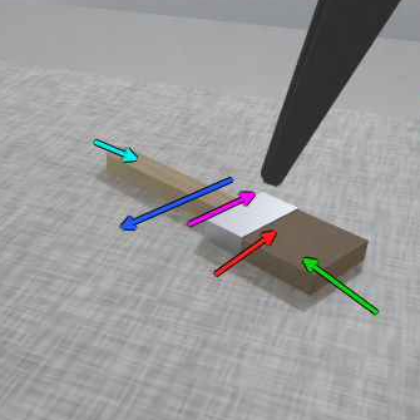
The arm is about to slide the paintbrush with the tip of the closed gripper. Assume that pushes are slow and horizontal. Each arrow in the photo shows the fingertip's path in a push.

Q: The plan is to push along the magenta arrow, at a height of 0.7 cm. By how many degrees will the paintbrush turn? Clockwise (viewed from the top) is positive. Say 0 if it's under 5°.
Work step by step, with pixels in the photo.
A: The push goes from (189, 224) to (252, 194).
In the photo, it goes mostly right.
The center of mass is at (234, 215).
The push's line passes above the center of mass.
Pushing right, above the center of mass, turns it clockwise.
Answer: 31
